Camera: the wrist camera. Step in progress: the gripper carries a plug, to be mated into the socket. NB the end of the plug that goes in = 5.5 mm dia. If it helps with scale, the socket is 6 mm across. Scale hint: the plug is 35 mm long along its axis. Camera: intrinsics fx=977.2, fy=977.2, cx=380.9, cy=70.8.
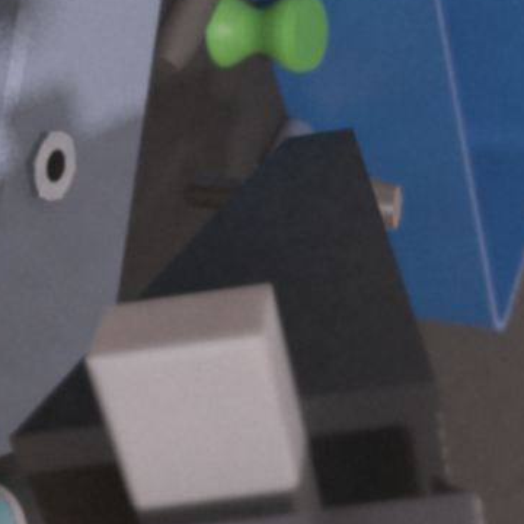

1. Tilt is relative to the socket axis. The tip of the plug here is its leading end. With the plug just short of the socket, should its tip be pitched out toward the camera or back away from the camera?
Back away from the camera

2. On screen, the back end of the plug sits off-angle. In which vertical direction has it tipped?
Up

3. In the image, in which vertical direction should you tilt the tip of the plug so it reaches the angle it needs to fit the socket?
Up

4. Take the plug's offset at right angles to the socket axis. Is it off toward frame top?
No

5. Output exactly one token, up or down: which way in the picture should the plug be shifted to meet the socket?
up
